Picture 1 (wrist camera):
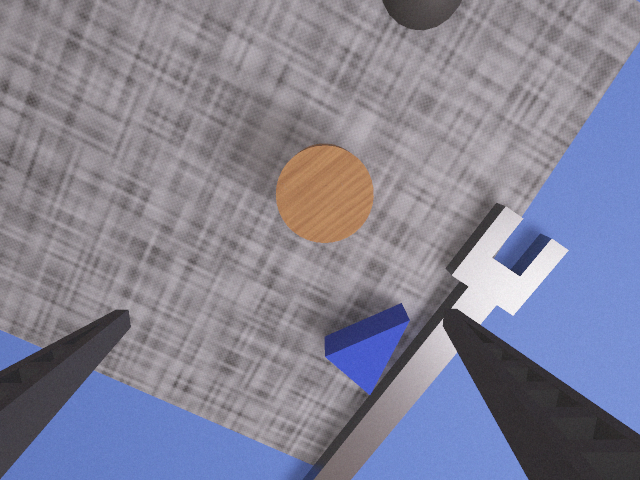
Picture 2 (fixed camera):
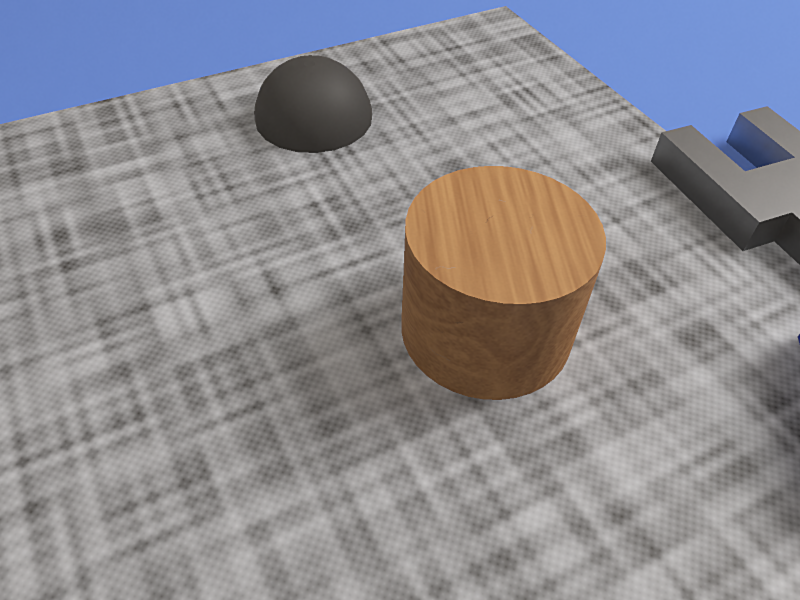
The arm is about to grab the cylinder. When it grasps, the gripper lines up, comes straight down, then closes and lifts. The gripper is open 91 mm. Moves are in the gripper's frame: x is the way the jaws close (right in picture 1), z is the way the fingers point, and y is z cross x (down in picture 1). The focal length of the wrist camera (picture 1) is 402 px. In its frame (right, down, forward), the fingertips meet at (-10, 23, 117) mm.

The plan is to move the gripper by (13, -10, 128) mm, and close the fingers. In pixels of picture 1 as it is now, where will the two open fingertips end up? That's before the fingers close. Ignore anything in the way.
(249, 206) and (403, 205)

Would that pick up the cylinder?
Yes.
